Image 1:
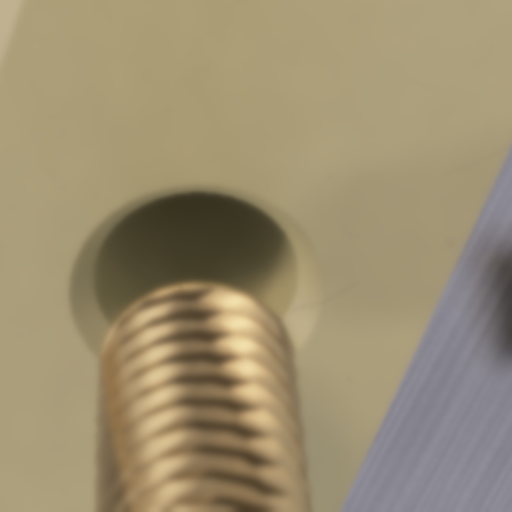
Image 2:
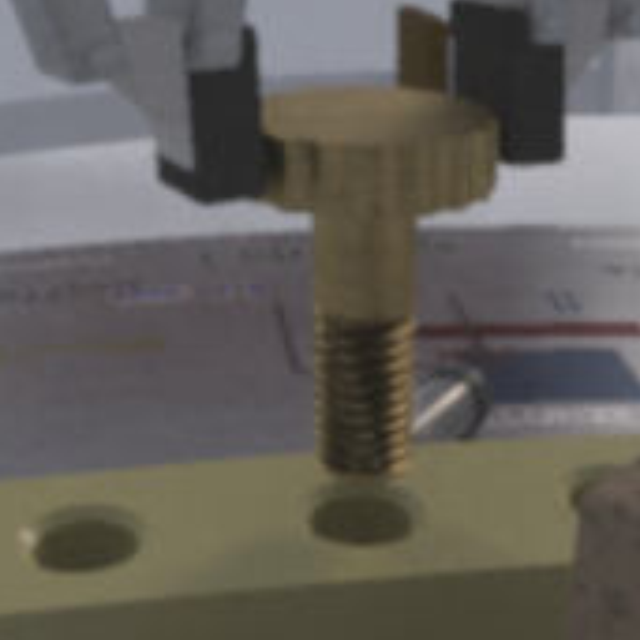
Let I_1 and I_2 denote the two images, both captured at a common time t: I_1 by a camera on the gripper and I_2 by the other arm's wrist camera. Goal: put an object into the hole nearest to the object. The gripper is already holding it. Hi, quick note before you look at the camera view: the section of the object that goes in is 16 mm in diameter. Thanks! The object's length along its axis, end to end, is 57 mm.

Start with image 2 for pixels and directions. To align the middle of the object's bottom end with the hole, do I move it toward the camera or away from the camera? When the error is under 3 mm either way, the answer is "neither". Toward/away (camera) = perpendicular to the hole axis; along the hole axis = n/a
neither

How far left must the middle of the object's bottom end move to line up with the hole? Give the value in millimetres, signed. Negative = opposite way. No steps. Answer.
0.1

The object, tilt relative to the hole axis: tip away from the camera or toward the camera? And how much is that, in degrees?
0 degrees
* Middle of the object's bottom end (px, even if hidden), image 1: (196, 358)
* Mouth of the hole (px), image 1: (196, 292)
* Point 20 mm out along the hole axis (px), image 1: (205, 456)
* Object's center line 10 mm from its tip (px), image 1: (200, 443)
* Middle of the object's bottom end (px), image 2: (362, 462)
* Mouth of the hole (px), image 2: (361, 511)
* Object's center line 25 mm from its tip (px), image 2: (364, 319)
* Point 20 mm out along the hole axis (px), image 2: (363, 402)
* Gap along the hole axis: 9.0 mm
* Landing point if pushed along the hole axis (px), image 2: (362, 510)
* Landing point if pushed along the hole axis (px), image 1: (193, 289)
